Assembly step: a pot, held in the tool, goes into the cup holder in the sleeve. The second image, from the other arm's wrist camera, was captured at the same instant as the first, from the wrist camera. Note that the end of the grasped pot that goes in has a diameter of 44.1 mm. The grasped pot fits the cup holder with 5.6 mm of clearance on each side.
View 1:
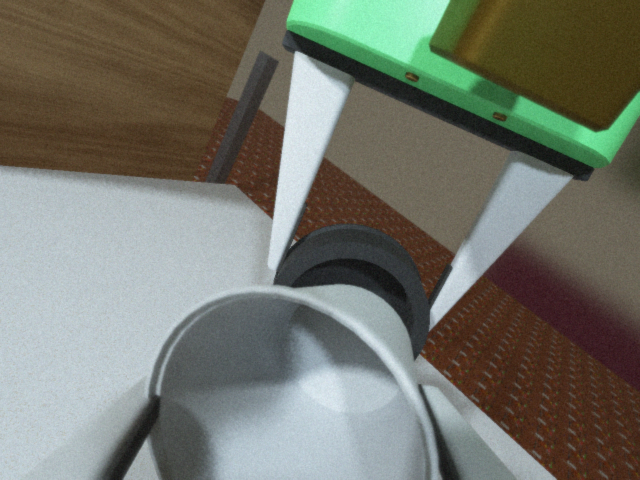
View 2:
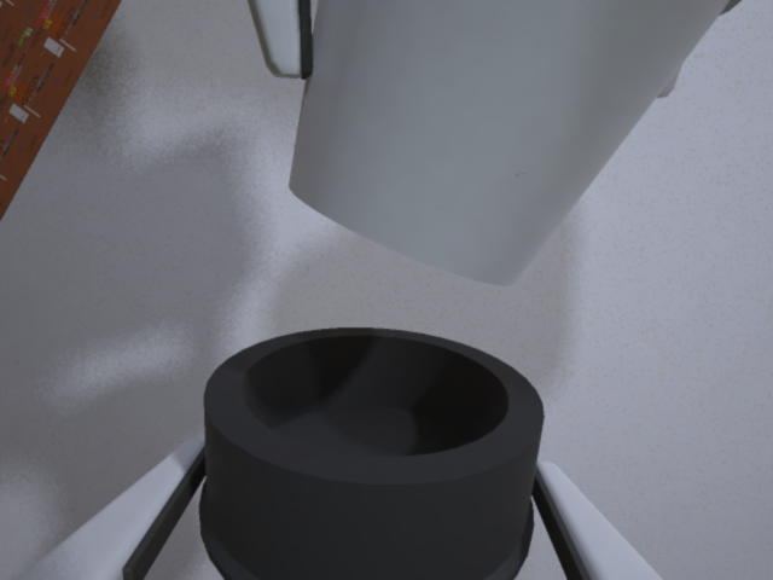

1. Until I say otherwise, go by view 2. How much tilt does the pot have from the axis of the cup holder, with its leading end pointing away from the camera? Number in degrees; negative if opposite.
+3
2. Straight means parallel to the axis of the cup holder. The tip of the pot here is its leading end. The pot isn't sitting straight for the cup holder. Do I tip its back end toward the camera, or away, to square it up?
Away
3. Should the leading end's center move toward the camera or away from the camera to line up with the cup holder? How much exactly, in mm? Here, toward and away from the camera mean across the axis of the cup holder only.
5.7 mm away
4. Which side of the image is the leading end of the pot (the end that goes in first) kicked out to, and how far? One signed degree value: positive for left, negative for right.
19°
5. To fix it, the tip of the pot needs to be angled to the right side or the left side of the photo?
It needs to be angled to the right side.
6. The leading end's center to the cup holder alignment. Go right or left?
Left
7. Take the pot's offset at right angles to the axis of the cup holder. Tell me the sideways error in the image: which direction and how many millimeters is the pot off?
Right, 3.2 mm
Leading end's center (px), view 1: (344, 350)
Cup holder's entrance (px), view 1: (346, 321)
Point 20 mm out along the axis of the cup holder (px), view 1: (346, 346)
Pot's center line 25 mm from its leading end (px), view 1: (318, 383)
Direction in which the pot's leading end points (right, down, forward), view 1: [0.33, -0.09, 0.94]
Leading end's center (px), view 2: (404, 230)
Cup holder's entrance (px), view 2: (377, 379)
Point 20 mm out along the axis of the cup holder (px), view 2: (383, 289)
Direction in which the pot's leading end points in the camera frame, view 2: [-0.39, 0.88, 0.27]
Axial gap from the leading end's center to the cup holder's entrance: 32.8 mm
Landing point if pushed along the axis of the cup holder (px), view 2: (391, 392)
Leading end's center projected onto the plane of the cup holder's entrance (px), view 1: (345, 306)
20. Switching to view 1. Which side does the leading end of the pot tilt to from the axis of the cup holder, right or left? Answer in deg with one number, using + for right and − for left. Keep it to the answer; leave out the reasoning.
+16
